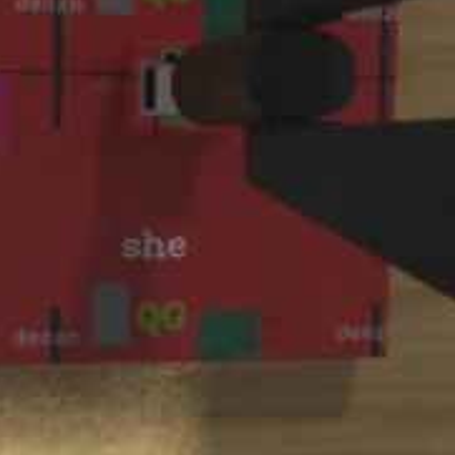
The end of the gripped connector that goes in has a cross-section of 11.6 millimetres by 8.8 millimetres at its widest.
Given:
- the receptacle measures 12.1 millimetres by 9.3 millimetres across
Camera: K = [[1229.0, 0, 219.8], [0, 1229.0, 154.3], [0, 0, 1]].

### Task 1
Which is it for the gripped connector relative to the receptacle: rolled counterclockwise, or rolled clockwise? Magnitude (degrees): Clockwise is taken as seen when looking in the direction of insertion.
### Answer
0°

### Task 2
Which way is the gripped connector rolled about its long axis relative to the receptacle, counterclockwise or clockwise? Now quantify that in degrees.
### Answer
0°

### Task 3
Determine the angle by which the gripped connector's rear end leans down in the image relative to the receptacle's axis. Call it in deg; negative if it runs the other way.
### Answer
-5

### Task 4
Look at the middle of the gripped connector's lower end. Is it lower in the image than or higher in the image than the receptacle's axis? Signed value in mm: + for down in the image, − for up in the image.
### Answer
0

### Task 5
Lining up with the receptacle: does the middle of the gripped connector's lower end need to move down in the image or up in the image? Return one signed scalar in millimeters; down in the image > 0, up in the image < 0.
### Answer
0

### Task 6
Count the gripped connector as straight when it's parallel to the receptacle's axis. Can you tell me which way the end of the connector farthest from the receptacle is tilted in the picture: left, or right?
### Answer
Right

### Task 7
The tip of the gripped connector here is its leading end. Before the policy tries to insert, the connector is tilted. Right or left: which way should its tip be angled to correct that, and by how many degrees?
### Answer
Right, 10 degrees
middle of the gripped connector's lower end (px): x=192, y=90
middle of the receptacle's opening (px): x=181, y=88
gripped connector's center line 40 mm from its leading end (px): x=290, y=74
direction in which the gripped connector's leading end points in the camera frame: [-0.32, 0.00, 0.95]
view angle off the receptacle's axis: 7°
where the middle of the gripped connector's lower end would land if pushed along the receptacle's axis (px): x=182, y=88
